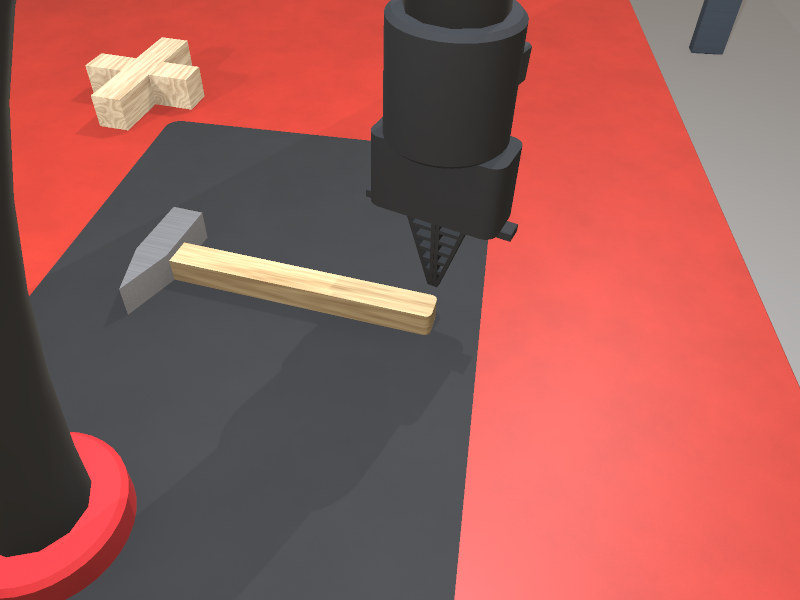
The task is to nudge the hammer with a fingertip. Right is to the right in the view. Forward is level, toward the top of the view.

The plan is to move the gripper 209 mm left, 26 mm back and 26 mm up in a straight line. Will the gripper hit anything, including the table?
Yes.
